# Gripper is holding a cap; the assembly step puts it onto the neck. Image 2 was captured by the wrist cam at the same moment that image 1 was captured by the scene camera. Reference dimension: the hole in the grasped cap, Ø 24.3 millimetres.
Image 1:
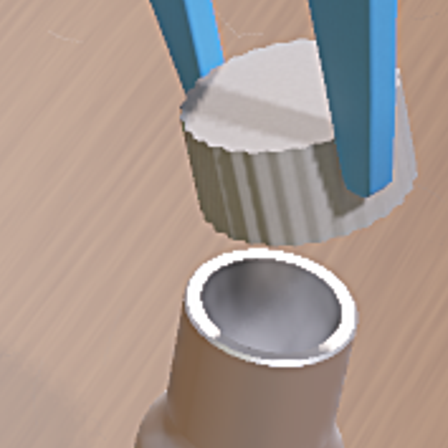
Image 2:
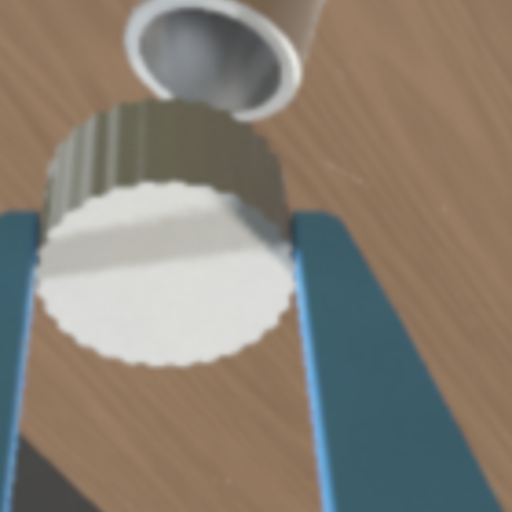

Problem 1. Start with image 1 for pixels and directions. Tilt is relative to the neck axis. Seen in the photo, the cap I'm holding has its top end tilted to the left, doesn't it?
Yes
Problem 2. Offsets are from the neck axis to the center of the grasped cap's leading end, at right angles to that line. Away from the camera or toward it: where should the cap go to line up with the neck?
Toward it
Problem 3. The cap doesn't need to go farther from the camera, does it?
No, it doesn't.
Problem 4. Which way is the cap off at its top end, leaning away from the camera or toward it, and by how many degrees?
Away from the camera, 5°
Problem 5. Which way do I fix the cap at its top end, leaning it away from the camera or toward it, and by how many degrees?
Toward the camera, 5°
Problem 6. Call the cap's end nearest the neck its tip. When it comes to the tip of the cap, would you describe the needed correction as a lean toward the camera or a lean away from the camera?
Away
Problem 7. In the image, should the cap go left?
Yes
